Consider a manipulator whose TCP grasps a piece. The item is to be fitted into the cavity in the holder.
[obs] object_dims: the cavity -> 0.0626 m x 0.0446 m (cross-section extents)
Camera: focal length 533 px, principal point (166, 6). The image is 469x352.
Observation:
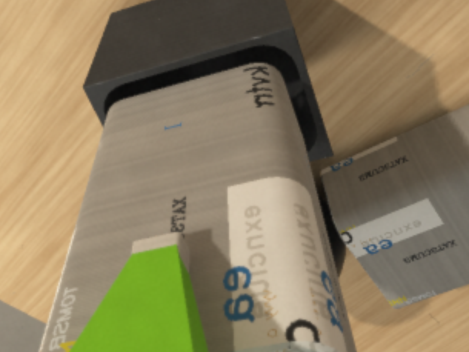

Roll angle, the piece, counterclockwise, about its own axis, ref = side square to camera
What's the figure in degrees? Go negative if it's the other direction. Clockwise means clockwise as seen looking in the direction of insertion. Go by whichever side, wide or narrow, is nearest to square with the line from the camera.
19.4
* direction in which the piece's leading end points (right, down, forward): [0.07, -0.42, 0.91]
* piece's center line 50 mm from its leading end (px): (204, 264)
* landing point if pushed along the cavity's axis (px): (205, 128)
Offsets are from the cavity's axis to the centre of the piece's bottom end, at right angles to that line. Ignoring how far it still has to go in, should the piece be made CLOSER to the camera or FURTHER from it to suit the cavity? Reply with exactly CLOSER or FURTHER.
CLOSER
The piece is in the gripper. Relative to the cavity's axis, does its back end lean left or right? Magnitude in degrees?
left, 0.2 degrees
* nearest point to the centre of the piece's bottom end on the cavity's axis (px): (209, 125)
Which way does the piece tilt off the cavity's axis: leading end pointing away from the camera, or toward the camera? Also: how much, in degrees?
away, 0.1 degrees
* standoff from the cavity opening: 1.2 mm
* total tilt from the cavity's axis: 0.2 degrees
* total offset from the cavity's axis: 2.6 mm
